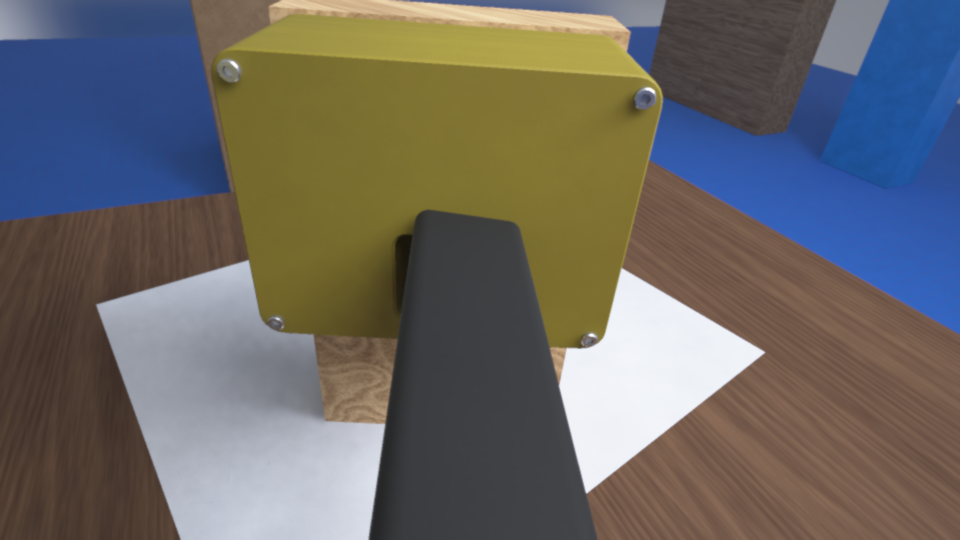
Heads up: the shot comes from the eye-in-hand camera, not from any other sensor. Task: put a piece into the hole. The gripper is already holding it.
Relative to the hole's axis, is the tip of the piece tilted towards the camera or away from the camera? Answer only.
away
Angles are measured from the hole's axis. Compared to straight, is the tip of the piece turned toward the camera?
No
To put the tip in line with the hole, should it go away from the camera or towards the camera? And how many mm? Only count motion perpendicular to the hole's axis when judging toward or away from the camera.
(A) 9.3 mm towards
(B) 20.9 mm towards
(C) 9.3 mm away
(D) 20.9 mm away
C
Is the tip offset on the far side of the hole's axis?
no
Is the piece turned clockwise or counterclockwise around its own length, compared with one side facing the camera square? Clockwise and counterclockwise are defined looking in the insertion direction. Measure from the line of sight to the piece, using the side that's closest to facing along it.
clockwise
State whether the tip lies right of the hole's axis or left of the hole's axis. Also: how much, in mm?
right, 4.6 mm
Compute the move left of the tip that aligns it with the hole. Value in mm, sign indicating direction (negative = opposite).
4.6
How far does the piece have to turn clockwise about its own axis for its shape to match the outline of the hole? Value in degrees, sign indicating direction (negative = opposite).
-6.4
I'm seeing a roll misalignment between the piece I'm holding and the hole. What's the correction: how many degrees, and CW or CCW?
6.4° CCW
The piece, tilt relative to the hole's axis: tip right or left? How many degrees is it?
left, 2.6°
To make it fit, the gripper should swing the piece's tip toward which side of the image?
Right
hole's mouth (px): [445, 282]
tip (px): [462, 262]
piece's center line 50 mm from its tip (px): [465, 367]
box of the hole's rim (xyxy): [394, 235, 499, 323]
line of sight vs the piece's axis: 28.8°
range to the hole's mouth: 17.6 cm
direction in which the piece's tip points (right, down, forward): [-0.04, -0.49, 0.87]
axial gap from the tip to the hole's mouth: 1.9 mm
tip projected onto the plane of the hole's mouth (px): [462, 259]
